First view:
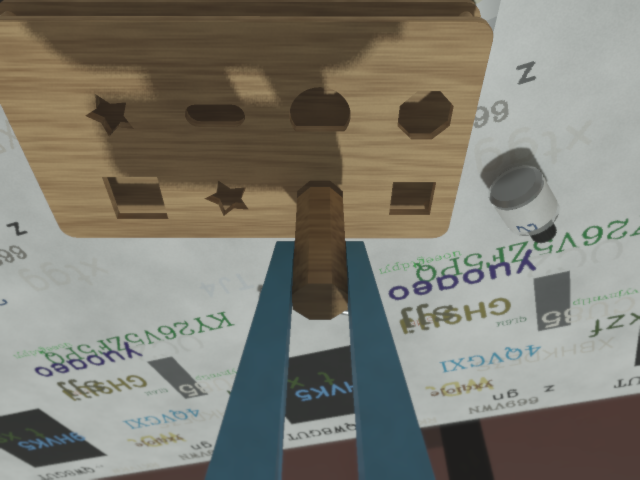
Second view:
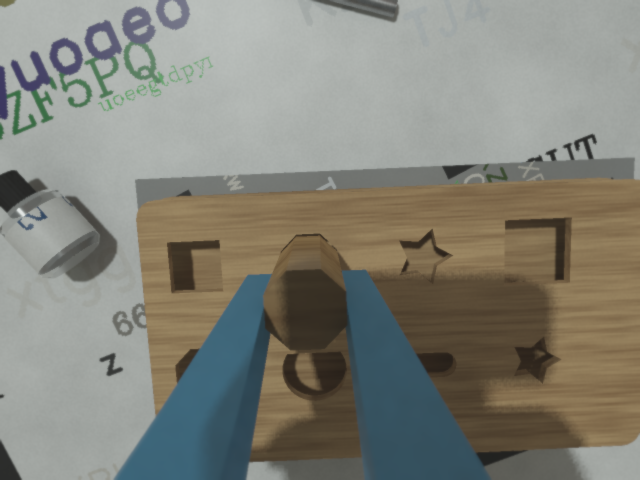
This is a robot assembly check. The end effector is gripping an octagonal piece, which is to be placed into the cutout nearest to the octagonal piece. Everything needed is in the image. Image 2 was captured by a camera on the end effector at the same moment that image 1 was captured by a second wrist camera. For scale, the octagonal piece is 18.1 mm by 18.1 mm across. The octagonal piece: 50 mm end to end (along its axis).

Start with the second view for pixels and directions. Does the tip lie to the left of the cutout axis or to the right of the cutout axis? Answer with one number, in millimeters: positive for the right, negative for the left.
0.0
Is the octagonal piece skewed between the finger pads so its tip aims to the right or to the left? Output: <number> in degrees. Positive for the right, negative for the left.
0
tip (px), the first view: (319, 205)
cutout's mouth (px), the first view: (320, 198)
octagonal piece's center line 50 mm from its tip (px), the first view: (319, 302)
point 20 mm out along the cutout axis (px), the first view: (319, 231)
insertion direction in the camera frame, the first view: [0.00, -0.68, 0.73]
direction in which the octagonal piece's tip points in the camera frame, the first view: [0.00, -0.68, 0.73]
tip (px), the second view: (309, 264)
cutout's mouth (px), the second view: (309, 261)
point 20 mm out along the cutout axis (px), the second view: (308, 275)
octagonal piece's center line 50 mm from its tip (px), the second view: (305, 310)
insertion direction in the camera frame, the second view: [-0.01, -0.15, 0.99]
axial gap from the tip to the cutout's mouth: 4.2 mm
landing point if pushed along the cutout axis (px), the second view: (309, 261)
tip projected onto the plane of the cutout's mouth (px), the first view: (320, 198)
